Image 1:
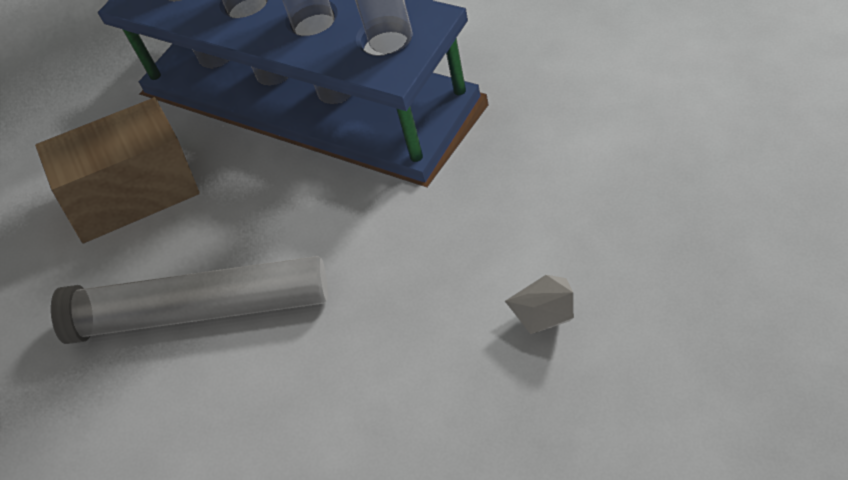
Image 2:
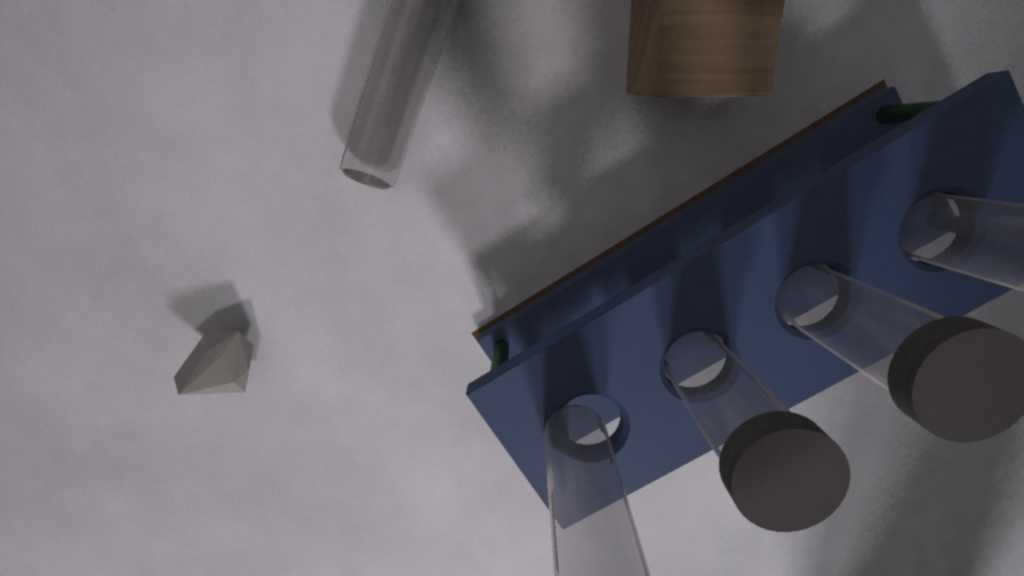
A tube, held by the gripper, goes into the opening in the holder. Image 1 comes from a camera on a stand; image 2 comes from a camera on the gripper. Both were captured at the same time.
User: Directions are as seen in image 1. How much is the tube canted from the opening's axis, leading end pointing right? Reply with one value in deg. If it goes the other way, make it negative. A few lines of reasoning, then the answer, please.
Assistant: Leading end at [390, 39]
10 mm back along its center line: [384, 17]
If it were straight, that would be at [385, 17]
The difference has a component of 0.6 px left
At about 2.92 px/mm, that's 0.6 / 2.92 = 0.2 mm
Its rear end leans asin(0.2 / 10) = 1° that way, so its leading end points right
Final answer: 1
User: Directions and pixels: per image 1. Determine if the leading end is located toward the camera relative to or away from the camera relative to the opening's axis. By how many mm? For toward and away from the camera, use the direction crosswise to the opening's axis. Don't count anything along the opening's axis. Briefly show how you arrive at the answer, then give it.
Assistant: Image 1: leading end at [390, 39], opening at [383, 35]
Image 2: leading end at [575, 432], opening at [590, 427]
Let g be the gap along the axis, d the offset away from image 1's camera, and s the offset to the right in image 1
s ≈ 2.3 mm
In image 1 it looks -2.0 mm out along the axis: 0.76 g + 0.65 d = -2.0
In image 2 it looks -4.1 mm across the axis (right is positive): 0.86 d - 0.52 s = -4.1
Solving: g = 0.3 mm, d = -3.4 mm
Final answer: toward, 3.4 mm
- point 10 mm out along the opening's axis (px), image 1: [377, 13]
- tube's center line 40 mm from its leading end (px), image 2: [594, 535]
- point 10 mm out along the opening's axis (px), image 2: [595, 448]
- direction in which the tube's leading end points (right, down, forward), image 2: [0.03, -0.22, 0.97]
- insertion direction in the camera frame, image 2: [0.02, -0.25, 0.97]
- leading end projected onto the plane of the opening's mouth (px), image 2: [575, 431]
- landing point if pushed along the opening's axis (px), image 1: [391, 39]
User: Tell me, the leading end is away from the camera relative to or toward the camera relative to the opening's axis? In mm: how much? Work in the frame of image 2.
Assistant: away, 0.3 mm
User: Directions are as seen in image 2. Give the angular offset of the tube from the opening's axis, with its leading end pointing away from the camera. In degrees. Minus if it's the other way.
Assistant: 1
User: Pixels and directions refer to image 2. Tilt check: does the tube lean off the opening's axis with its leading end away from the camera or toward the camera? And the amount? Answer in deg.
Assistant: away, 1 degree
